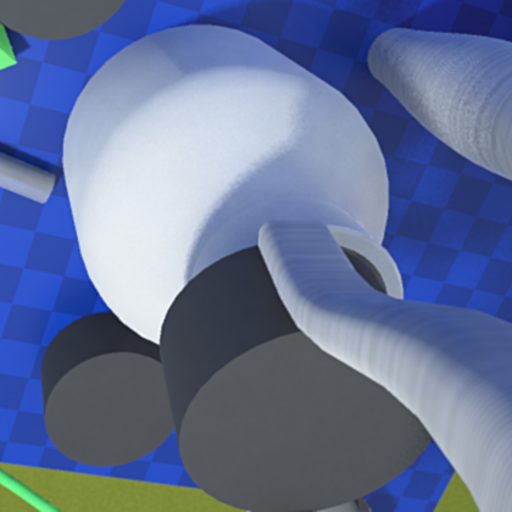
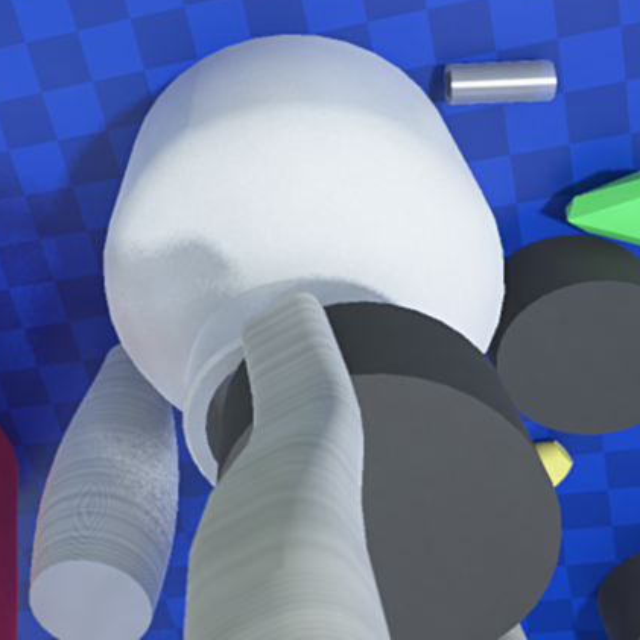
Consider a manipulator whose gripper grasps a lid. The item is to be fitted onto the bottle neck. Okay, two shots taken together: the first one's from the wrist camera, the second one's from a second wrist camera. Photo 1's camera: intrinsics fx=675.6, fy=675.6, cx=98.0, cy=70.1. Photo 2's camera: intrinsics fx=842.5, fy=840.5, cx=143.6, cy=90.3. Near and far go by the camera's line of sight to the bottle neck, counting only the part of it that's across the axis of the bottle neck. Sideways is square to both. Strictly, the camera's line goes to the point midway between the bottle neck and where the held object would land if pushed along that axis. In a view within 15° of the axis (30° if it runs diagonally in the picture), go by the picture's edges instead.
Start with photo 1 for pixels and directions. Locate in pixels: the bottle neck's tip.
(308, 320)
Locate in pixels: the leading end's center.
(272, 332)
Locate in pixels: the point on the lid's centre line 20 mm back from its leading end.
(305, 411)
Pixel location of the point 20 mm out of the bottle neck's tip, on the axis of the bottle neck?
(351, 383)
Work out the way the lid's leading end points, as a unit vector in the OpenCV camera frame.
[-0.08, -0.41, 0.91]
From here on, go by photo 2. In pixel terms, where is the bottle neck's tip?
(310, 432)
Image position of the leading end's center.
(364, 432)
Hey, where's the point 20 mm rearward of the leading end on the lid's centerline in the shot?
(379, 510)
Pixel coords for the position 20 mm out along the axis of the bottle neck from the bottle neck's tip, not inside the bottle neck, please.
(318, 522)
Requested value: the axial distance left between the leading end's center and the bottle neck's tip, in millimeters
3.9 mm
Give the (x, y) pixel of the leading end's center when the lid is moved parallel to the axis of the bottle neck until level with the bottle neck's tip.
(362, 416)
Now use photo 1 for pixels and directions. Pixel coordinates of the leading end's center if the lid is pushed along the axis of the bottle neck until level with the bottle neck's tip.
(266, 320)
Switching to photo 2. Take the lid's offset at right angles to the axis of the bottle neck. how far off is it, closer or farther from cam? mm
closer, 3.1 mm
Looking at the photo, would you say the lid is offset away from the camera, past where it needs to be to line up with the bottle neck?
No
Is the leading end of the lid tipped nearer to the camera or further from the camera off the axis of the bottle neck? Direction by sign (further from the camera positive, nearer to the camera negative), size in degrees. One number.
8.7
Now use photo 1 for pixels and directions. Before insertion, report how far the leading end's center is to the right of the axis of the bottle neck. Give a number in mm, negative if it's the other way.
-8.0
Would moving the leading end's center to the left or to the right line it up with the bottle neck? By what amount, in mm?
right, 8.0 mm
